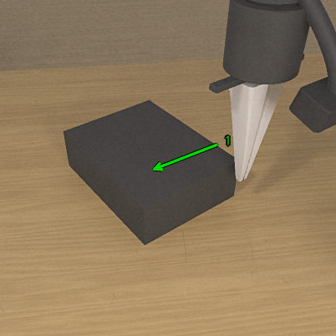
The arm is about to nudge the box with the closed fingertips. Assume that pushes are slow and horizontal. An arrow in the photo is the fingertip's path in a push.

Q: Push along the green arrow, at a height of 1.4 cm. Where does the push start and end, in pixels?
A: From (216, 144) to (154, 168)

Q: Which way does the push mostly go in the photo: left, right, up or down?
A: left

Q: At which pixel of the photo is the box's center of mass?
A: (147, 163)

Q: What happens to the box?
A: It slides along with almost no turn.
